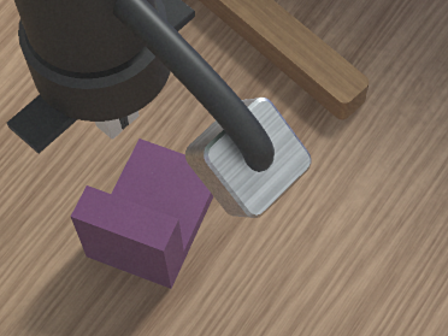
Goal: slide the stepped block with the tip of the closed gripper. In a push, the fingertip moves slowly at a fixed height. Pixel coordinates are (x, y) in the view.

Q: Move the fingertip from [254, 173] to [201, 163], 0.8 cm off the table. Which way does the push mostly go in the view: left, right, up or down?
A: left

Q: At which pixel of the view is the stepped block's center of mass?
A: [142, 222]

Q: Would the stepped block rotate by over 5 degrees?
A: Yes.
